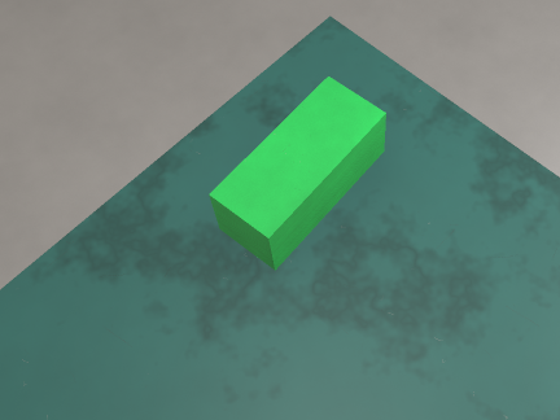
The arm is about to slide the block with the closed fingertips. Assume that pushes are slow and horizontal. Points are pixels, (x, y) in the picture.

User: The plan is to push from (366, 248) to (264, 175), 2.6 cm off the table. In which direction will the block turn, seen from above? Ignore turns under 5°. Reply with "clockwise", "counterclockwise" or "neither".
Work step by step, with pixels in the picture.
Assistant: In the picture, it goes mostly left.
The center of mass is at (302, 171).
The push's line passes below the center of mass.
Pushing left, below the center of mass, turns it clockwise.
Answer: clockwise
